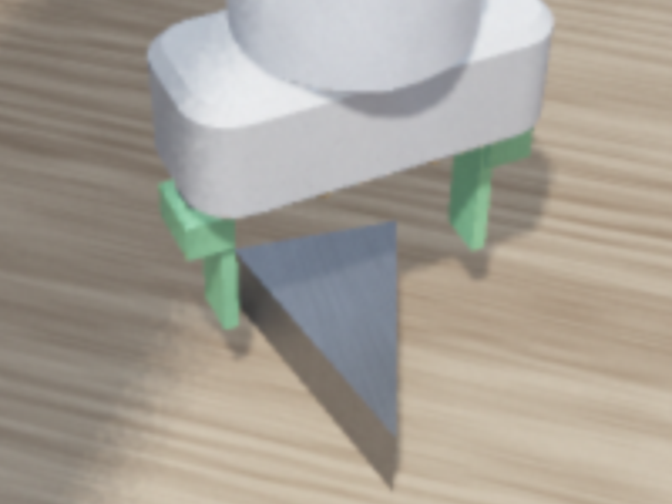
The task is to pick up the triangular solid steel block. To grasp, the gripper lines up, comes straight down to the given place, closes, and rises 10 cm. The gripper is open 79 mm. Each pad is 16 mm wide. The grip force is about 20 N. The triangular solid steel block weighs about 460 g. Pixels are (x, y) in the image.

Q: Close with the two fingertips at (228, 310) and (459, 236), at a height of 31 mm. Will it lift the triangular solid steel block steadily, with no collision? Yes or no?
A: No
